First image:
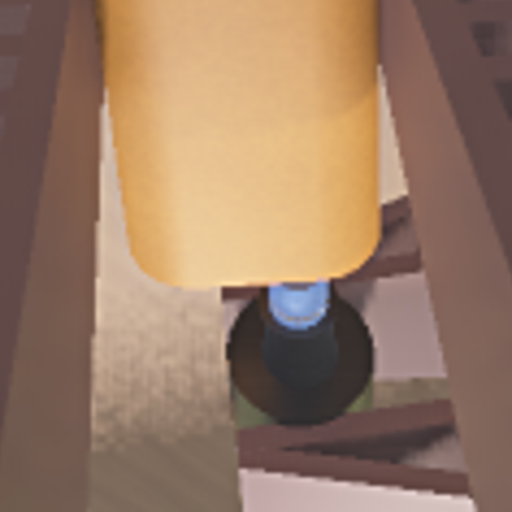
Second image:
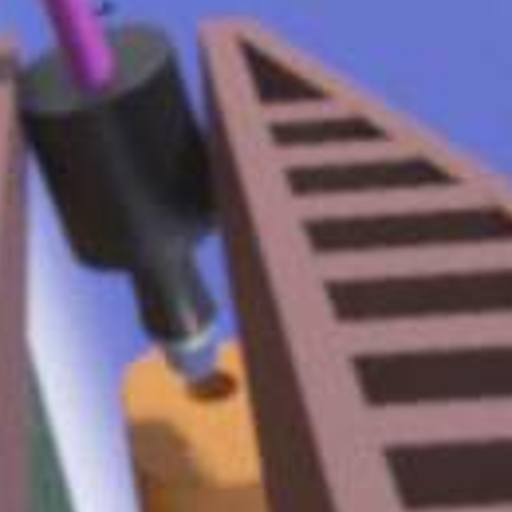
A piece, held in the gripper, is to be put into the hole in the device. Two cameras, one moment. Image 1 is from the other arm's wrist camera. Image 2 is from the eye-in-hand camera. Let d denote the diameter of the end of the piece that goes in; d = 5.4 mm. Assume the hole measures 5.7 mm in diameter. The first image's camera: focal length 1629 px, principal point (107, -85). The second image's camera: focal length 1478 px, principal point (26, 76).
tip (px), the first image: (297, 271)
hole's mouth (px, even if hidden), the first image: (216, 231)
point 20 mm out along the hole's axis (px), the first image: (229, 369)
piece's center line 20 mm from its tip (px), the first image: (300, 370)
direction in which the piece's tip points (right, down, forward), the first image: [-0.10, -0.65, -0.75]
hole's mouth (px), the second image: (211, 386)
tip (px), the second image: (196, 364)
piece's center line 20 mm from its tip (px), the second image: (132, 186)
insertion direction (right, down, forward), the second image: [0.15, 0.89, 0.42]
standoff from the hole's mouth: 8.0 mm
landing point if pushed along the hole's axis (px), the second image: (205, 432)
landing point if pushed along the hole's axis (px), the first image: (294, 212)

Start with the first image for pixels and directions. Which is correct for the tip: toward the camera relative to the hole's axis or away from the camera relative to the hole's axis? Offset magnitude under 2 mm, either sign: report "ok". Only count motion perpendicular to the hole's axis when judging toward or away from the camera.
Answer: ok

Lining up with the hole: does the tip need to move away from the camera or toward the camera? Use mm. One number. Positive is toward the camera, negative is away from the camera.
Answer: 1.5

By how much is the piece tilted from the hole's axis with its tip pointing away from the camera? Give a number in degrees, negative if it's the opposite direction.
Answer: -10

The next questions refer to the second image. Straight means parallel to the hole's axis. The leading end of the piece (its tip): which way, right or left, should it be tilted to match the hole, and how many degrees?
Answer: Left, 10°

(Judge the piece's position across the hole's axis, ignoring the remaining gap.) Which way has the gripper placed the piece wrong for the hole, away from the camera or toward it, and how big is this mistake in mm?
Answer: Toward the camera, 6.9 mm.

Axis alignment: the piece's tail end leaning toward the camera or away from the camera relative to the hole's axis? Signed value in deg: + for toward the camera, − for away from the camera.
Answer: 1

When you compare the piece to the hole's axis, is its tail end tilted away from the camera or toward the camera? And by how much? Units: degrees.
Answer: 1° toward
